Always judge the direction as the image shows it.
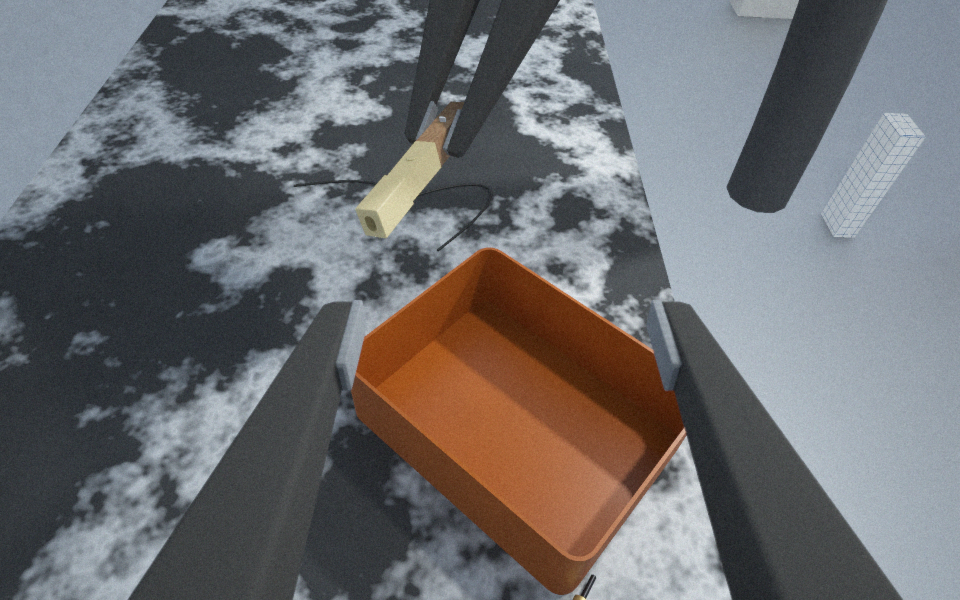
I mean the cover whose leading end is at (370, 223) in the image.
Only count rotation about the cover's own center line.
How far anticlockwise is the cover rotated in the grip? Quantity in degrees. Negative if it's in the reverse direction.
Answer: 13.8
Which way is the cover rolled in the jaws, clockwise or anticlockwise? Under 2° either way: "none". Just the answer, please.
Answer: anticlockwise
